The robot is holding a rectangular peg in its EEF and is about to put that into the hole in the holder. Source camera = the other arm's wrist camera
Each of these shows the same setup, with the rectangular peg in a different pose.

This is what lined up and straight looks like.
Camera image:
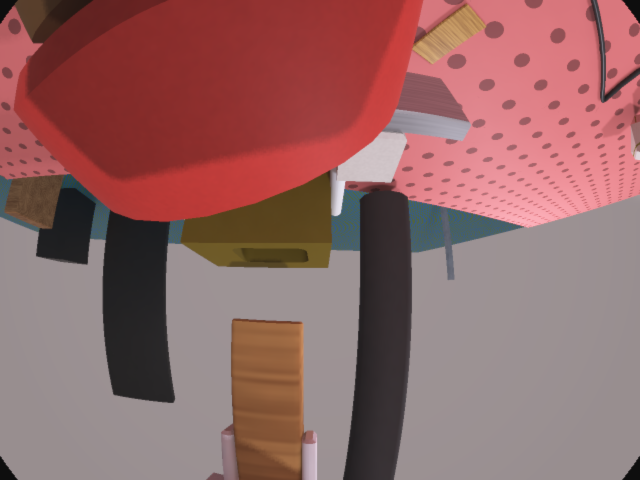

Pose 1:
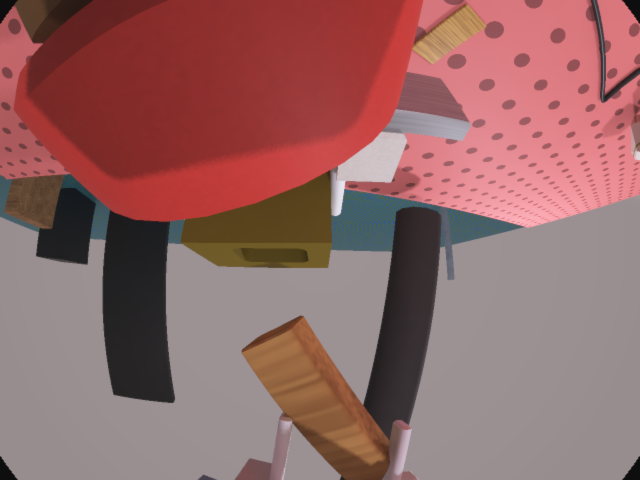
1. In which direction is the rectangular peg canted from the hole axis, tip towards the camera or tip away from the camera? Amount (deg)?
4 deg towards
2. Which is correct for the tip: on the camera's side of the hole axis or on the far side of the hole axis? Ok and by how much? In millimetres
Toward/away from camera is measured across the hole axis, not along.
1.8 mm to the far side
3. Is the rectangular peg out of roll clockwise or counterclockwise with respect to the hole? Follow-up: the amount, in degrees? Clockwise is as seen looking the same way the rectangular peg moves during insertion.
19 deg counterclockwise
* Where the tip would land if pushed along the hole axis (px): (274, 257)

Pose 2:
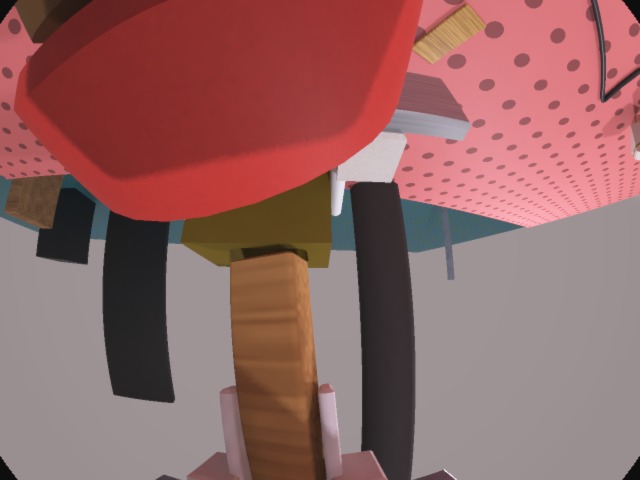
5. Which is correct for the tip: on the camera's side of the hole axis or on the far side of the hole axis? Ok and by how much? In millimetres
6.1 mm to the camera's side
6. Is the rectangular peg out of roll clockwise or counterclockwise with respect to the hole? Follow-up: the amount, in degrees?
16 deg counterclockwise
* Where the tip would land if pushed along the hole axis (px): (269, 250)

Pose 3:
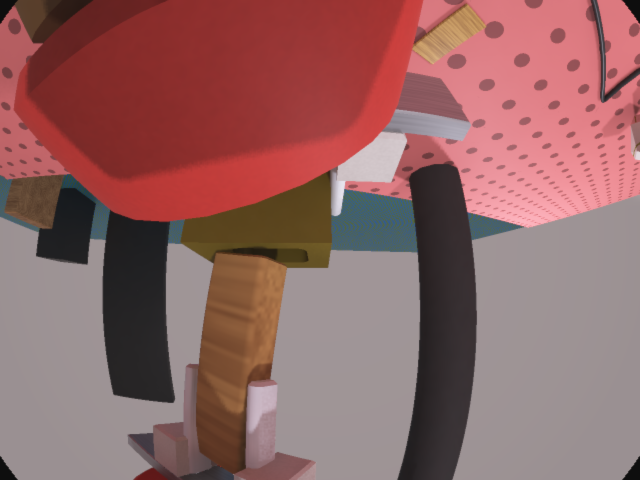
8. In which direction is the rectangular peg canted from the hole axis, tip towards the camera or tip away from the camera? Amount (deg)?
6 deg towards
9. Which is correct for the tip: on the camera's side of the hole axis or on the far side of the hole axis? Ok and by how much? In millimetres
2.0 mm to the camera's side
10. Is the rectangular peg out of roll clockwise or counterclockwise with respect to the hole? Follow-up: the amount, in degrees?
22 deg counterclockwise
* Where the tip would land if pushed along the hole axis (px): (251, 252)

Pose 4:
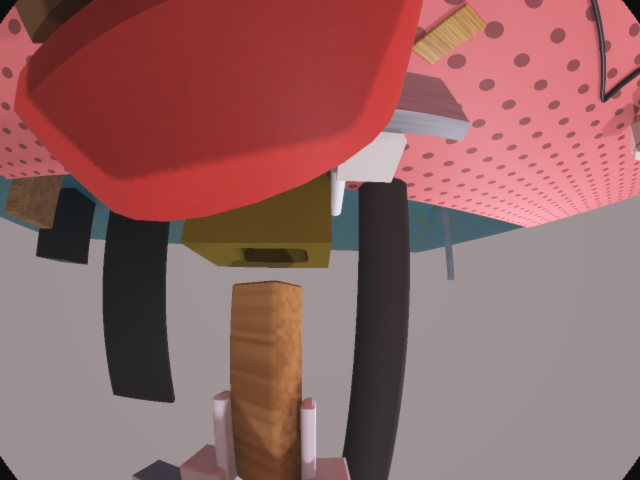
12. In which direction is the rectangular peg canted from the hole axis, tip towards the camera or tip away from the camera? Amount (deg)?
0 deg
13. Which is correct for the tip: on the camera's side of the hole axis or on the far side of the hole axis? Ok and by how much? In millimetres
2.3 mm to the far side
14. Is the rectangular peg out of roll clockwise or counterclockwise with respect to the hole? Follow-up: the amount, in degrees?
32 deg counterclockwise
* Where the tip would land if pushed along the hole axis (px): (268, 257)

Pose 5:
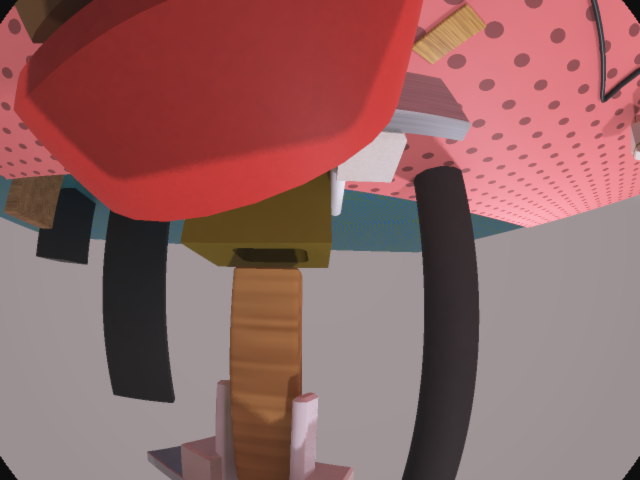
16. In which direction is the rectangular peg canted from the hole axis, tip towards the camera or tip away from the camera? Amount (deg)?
0 deg
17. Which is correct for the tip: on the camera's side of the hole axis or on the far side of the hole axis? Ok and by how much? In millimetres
0.2 mm to the far side
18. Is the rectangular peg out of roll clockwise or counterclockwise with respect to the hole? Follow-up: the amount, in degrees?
0 deg
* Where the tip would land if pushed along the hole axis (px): (270, 256)

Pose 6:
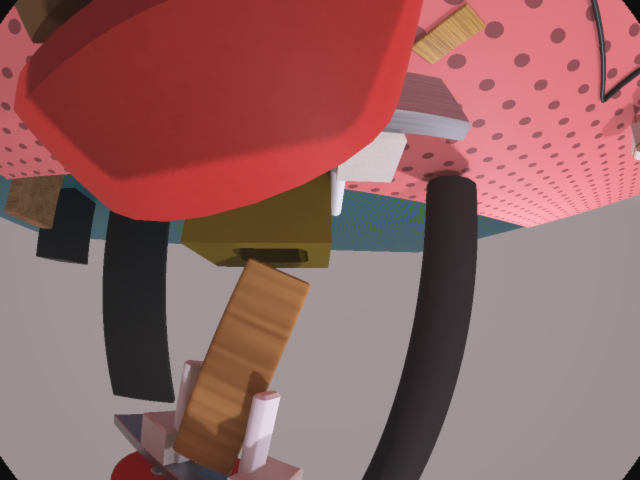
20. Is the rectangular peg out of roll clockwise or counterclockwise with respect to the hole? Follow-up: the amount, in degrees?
9 deg clockwise
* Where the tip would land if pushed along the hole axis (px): (280, 256)

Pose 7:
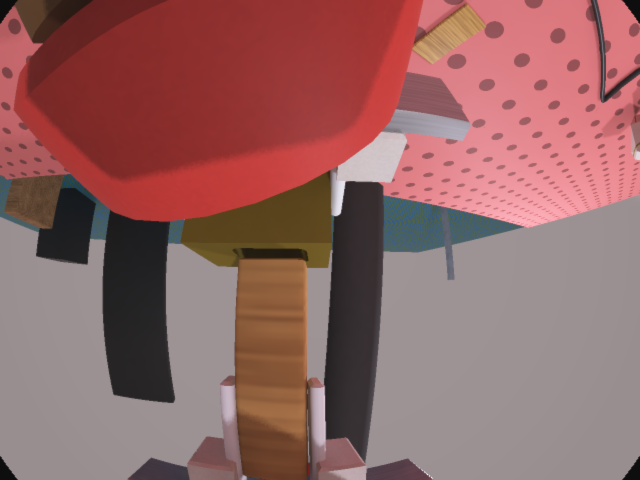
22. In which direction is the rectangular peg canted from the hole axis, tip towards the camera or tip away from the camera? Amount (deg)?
0 deg
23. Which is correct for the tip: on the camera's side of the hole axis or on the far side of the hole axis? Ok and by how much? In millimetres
0.4 mm to the camera's side
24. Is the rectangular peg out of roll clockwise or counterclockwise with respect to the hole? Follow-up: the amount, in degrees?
0 deg
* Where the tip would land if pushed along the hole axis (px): (274, 255)
